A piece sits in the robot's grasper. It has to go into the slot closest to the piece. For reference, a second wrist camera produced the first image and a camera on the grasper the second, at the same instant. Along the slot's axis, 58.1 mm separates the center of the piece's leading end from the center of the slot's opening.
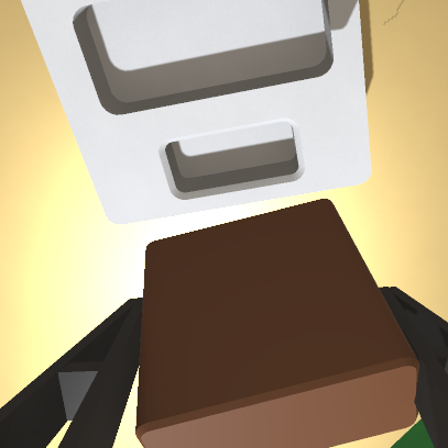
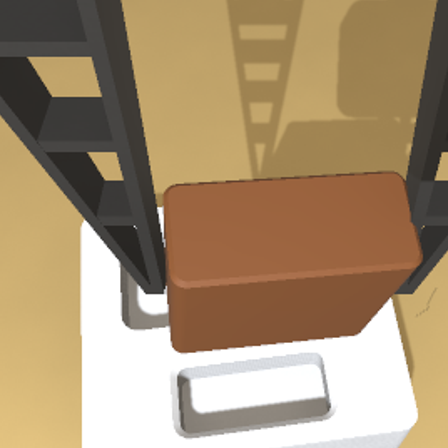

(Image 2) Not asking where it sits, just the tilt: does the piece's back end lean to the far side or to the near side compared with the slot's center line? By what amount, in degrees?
near side, 6°
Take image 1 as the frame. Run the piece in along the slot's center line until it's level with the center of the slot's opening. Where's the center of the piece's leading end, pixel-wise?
[244, 152]
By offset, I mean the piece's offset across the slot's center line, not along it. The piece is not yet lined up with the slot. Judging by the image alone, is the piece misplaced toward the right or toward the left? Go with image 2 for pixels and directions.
Toward the right
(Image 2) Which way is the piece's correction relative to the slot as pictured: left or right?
Left
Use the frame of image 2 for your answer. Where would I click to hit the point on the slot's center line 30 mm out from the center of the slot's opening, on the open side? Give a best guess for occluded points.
[249, 356]
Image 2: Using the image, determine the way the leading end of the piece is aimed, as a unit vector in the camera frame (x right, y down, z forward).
[-0.14, 0.38, 0.92]
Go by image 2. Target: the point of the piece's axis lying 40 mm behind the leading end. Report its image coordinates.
[290, 236]
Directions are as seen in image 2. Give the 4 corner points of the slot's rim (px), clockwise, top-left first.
[175, 366], [321, 348], [332, 412], [180, 433]
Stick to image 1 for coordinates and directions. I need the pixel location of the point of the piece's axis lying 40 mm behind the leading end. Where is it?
[279, 399]
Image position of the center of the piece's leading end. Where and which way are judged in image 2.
[264, 304]
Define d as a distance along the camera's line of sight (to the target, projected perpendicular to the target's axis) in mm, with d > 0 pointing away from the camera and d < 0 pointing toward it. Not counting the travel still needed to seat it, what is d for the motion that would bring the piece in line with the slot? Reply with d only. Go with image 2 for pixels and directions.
-2.4
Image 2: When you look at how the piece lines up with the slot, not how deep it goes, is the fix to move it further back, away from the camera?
No
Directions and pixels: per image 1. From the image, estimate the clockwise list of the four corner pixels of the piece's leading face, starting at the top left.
[147, 243], [328, 197], [335, 254], [169, 295]
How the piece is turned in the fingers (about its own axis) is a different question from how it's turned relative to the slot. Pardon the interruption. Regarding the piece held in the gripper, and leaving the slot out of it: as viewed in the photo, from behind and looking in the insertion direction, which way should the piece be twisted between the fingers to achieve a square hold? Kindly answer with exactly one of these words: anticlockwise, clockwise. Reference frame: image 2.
clockwise
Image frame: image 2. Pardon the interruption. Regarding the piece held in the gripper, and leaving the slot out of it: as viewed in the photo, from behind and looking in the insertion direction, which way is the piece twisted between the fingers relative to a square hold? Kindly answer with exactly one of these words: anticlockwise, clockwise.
anticlockwise
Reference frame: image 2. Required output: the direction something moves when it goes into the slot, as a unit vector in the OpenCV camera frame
[0.00, 0.47, 0.89]
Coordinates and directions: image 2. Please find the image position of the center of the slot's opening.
[253, 389]
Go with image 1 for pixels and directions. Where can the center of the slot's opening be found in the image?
[232, 160]
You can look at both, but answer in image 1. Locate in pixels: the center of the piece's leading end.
[245, 248]
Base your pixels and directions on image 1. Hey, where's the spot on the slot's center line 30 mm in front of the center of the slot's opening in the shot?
[230, 202]
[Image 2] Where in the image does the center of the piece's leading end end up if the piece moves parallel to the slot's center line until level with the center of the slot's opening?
[268, 380]
